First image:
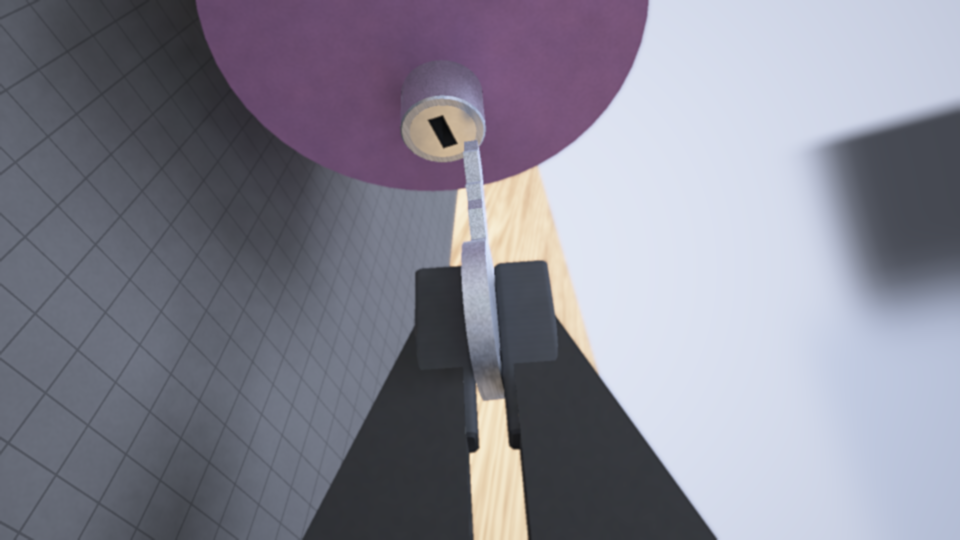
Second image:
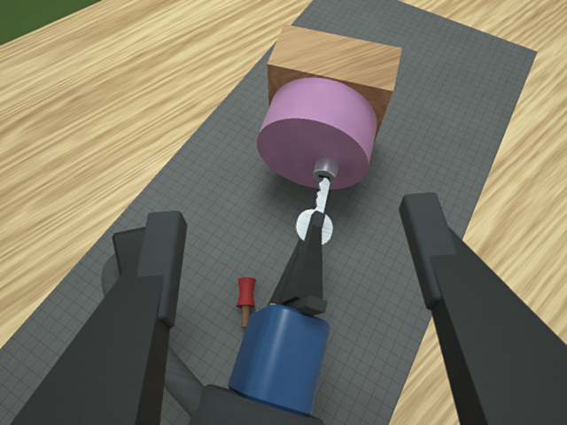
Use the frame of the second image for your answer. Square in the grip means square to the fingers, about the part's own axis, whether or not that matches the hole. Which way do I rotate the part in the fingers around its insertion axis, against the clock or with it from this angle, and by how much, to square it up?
With the clock, 5.4°
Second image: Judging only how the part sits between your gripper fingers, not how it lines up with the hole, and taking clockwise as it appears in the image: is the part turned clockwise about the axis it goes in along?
No
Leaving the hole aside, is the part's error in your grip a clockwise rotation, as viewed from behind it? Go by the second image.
No
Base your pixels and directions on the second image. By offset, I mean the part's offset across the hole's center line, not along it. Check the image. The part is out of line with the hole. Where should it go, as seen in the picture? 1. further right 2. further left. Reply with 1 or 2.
2
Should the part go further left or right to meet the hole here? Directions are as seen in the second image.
left
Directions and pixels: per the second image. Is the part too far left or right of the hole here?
right
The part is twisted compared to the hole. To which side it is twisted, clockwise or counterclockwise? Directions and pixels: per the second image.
Clockwise
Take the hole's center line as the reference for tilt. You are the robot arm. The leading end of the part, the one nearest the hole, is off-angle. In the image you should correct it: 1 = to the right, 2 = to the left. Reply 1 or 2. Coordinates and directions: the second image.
1
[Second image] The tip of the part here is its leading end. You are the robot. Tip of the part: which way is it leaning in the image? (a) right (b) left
b
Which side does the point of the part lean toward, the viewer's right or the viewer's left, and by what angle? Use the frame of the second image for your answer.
The viewer's left, 2.1°
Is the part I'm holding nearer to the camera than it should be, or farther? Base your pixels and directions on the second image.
It's nearer than it should be.
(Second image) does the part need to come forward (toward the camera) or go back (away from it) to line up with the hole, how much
back, 5.5 mm
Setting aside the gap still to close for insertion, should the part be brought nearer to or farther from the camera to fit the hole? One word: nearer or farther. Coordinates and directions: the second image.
farther
